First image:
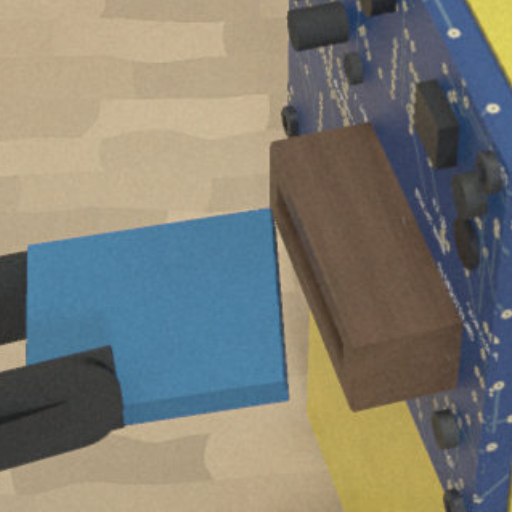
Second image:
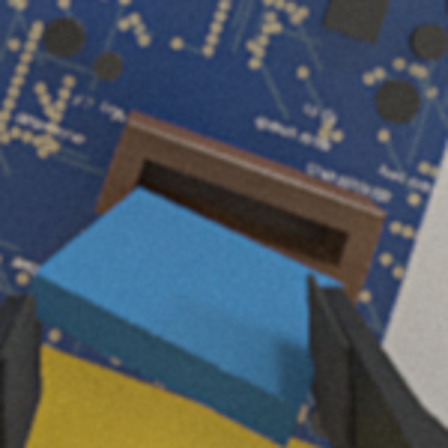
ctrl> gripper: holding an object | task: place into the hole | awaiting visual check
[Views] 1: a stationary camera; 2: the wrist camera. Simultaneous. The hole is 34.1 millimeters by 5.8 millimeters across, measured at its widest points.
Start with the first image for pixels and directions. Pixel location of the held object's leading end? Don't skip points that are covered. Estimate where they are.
(280, 301)
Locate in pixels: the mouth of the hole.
(308, 273)
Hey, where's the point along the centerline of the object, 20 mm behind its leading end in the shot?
(150, 321)
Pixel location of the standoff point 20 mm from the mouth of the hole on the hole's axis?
(180, 301)
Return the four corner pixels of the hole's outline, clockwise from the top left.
(277, 182), (343, 344), (342, 370), (276, 208)
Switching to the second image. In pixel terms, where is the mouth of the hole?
(240, 213)
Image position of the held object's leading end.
(231, 250)
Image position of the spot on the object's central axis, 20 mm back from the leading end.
(198, 297)
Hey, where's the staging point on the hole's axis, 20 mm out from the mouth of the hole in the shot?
(250, 241)
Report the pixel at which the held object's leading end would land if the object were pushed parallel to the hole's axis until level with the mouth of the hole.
(230, 243)
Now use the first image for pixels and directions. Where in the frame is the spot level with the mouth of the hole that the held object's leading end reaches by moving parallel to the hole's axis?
(308, 295)
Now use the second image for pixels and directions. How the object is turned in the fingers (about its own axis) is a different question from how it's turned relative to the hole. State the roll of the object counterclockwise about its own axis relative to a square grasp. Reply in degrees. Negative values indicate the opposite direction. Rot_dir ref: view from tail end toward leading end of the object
-22
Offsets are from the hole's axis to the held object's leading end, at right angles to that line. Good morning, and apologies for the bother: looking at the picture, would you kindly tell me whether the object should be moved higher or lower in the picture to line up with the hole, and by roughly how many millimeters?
Higher, by 4.6 mm
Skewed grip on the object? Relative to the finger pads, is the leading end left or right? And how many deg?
16° right
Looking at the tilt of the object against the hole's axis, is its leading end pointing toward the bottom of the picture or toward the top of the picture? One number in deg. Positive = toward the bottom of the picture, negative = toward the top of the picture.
-5
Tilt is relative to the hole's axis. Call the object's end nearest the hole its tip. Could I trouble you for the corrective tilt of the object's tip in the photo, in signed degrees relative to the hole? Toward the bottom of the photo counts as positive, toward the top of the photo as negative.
+5°
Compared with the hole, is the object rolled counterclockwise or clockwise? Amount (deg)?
2° clockwise
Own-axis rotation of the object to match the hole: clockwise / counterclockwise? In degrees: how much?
2° counterclockwise
